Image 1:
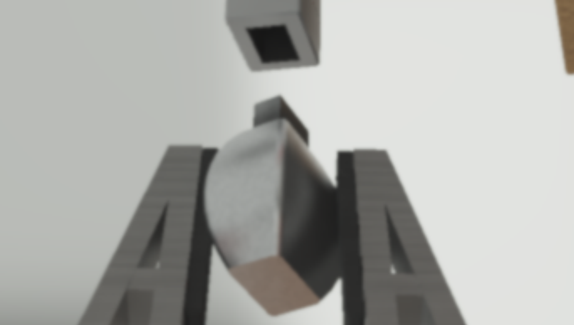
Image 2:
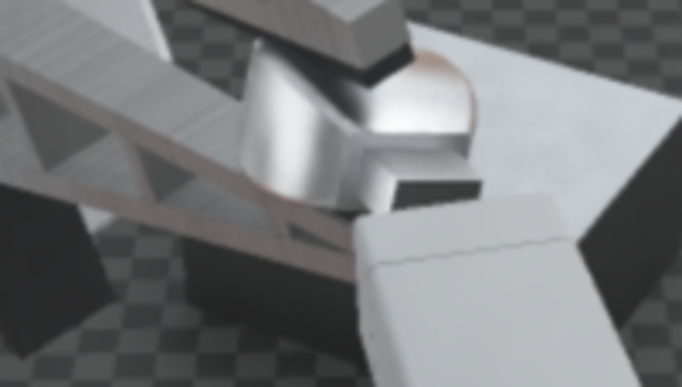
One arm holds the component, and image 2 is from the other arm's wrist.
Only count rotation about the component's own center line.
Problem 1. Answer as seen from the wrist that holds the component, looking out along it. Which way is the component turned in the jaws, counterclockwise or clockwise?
Counterclockwise

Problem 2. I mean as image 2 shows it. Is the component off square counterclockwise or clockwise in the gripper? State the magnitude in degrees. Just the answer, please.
Clockwise, 30°

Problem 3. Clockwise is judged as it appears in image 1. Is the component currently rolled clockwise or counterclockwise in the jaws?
Counterclockwise
